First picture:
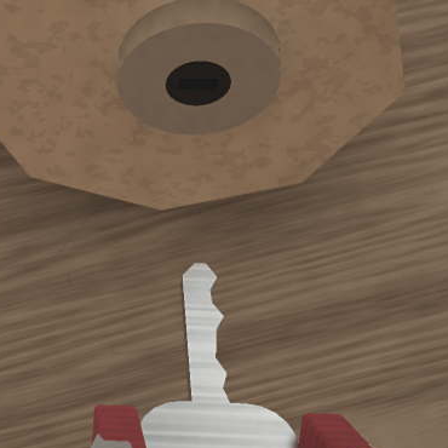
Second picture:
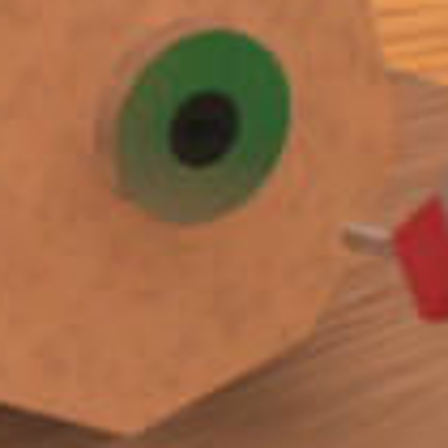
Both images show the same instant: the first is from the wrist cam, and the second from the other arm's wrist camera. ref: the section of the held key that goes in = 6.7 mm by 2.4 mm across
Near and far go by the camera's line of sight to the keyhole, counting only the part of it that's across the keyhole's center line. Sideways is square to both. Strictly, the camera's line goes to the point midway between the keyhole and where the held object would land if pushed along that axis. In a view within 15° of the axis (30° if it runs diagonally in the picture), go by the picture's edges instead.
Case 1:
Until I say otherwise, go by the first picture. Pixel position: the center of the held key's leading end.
(199, 267)
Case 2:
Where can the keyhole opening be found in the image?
(198, 84)
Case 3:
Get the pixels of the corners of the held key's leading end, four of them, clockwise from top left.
(194, 263), (206, 263), (203, 272), (192, 272)
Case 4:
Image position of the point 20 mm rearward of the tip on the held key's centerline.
(207, 362)
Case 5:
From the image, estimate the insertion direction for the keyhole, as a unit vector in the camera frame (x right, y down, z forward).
[0.04, -0.91, 0.41]
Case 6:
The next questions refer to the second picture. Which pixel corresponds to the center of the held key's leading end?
(347, 233)
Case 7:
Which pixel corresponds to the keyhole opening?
(204, 129)
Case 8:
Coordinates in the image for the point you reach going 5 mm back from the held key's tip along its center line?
(369, 238)
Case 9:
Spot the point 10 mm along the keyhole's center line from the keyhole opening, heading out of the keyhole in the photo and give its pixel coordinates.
(238, 149)
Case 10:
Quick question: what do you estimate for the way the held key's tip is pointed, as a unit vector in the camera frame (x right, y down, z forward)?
[-0.53, -0.16, 0.83]
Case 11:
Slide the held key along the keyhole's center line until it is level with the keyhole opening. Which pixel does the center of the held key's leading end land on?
(201, 142)
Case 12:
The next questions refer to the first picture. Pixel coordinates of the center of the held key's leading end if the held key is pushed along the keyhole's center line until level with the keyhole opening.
(196, 91)
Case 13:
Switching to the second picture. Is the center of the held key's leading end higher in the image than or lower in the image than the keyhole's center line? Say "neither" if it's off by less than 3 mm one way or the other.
neither
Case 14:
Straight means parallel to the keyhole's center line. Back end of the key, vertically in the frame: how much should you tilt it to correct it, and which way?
11°, down
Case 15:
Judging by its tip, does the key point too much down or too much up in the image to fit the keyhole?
down
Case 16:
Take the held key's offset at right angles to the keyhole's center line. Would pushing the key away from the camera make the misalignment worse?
Yes
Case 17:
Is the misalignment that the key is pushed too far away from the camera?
Yes
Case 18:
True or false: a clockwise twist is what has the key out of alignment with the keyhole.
True
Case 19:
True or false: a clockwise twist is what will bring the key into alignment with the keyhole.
False
